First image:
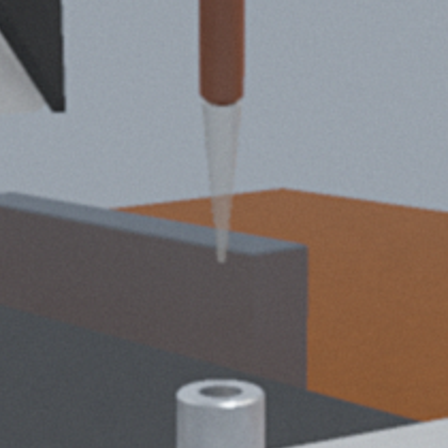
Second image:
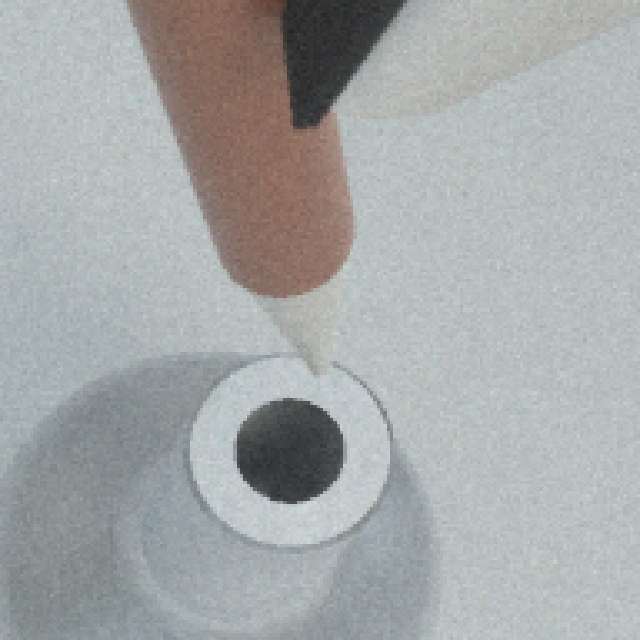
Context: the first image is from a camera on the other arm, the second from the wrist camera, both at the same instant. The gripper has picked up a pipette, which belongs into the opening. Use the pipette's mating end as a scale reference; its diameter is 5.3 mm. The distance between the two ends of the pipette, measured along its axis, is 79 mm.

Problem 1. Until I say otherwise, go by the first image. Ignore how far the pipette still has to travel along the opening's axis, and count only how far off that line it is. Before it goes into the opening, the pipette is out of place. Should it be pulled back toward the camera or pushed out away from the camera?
Pushed out

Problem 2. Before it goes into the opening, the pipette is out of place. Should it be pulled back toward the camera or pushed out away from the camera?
Pushed out

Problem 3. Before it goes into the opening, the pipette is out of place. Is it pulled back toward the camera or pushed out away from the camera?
Pulled back

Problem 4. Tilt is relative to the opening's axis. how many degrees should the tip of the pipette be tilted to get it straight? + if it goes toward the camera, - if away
+14°
